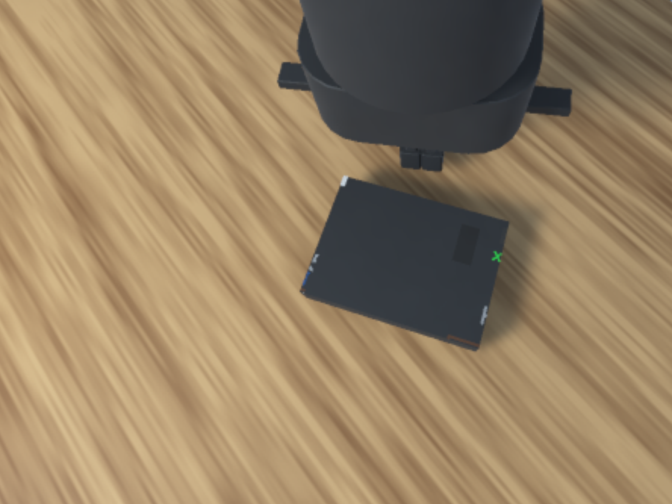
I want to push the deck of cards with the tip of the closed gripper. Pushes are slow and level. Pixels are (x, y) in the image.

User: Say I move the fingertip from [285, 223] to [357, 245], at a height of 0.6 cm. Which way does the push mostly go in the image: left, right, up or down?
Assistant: right

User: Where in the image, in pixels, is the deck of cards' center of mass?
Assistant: [407, 260]

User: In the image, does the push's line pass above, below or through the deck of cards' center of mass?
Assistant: Through it

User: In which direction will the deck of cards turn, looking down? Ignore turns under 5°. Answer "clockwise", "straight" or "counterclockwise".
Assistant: straight
